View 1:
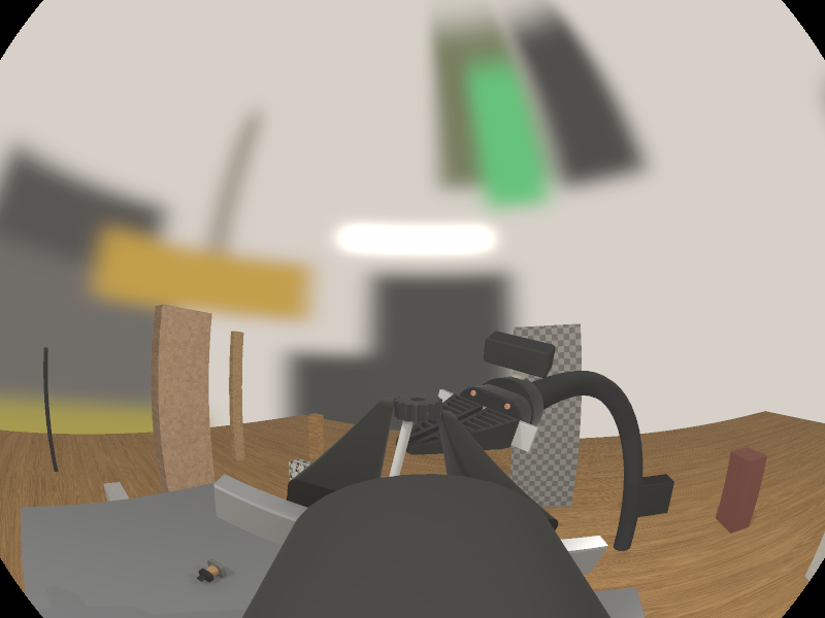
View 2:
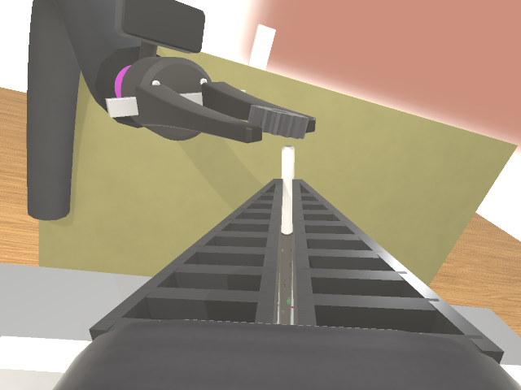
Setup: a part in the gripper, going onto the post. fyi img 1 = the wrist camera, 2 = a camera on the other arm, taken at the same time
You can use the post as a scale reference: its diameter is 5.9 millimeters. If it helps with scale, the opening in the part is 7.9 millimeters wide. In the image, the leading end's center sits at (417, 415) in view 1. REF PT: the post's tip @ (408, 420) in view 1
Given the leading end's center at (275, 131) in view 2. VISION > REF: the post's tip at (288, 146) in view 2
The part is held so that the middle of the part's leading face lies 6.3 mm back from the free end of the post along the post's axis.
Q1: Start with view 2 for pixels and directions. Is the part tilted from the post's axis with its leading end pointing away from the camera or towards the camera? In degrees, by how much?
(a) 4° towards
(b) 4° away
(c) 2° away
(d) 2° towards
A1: a
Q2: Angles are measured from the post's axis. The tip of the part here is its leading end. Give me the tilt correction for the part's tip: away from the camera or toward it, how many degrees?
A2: Away from the camera, 4°
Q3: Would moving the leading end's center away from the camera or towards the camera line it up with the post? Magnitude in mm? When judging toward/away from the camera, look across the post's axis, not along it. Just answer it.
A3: 0.8 mm towards
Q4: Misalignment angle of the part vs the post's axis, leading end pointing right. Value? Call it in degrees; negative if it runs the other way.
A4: -13
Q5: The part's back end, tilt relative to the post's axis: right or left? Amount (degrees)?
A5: 13° right
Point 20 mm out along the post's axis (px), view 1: (416, 388)
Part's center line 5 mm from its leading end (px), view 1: (417, 406)
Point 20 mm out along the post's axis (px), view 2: (289, 99)
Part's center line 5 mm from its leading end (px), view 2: (278, 120)
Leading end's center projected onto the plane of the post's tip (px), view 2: (275, 145)
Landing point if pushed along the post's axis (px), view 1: (415, 425)
